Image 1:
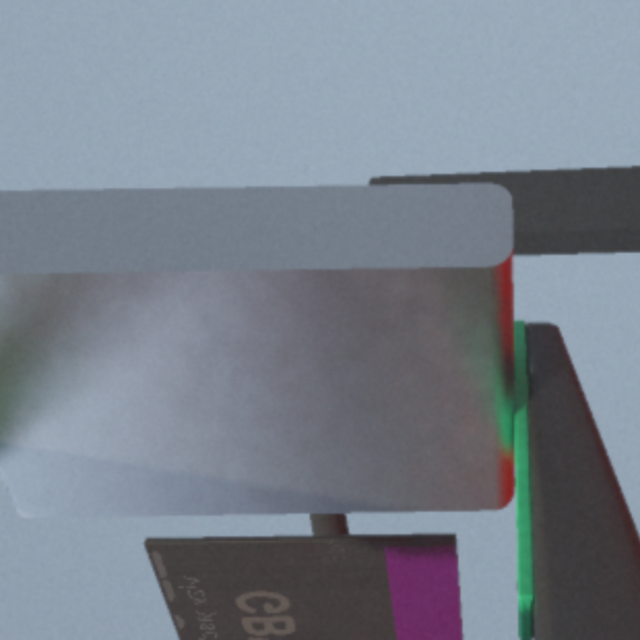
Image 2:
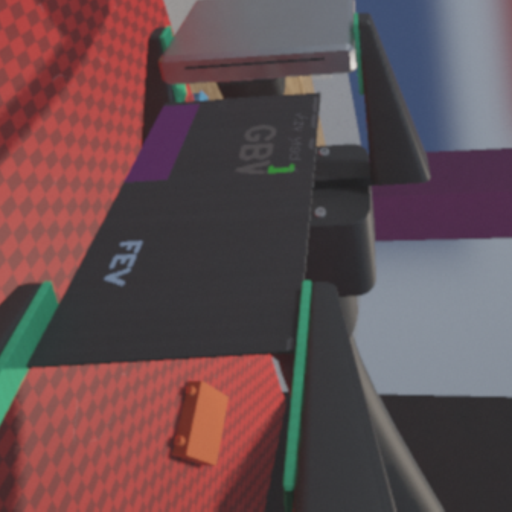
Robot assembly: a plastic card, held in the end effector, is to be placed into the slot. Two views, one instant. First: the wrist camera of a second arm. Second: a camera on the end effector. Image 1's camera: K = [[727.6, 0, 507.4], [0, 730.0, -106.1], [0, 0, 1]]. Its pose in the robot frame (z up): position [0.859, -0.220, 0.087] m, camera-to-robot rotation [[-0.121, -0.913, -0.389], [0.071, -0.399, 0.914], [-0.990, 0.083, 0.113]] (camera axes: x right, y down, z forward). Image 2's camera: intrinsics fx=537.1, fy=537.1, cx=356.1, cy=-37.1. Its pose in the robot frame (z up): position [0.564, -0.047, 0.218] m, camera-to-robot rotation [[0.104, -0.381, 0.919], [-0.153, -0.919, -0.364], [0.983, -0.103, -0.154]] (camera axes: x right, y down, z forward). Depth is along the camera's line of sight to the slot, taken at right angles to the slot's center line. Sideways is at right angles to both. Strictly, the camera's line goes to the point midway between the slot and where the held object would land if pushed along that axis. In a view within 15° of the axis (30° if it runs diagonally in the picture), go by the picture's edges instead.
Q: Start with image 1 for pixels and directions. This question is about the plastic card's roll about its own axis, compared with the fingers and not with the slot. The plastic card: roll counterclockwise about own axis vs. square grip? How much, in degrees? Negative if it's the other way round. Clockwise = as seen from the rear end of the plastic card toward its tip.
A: 5

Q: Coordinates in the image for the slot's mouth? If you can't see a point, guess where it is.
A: (283, 459)

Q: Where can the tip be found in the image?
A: (300, 537)

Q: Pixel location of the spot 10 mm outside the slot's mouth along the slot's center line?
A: (291, 496)

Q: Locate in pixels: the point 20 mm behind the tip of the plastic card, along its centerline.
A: (313, 599)

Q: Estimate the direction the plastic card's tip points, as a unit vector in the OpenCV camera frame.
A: [-0.01, -0.92, -0.40]

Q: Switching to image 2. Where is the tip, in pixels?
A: (243, 98)

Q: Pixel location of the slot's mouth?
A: (254, 63)

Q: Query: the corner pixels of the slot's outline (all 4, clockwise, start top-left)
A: (186, 66), (321, 57), (322, 60), (187, 69)

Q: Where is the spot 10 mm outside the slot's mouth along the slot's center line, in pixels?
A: (249, 78)

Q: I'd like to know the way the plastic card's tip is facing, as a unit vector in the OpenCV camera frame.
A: [-0.01, -0.37, 0.93]

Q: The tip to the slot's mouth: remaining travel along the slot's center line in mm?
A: 22.4 mm

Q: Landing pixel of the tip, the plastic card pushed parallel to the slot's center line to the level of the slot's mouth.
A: (254, 63)

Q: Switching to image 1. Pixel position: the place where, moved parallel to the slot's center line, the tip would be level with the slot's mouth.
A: (283, 459)
